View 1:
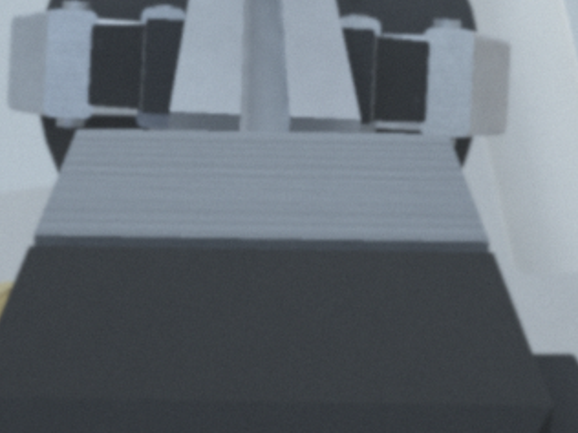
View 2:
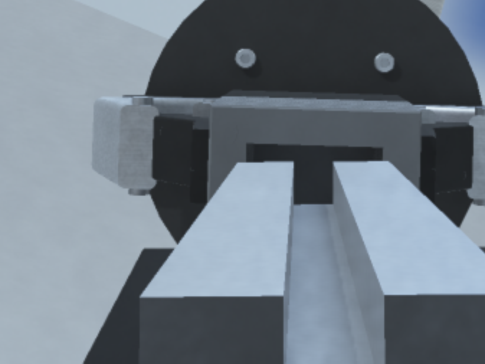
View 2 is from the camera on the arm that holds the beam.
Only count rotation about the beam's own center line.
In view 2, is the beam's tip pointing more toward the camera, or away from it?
away

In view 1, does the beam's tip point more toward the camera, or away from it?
toward
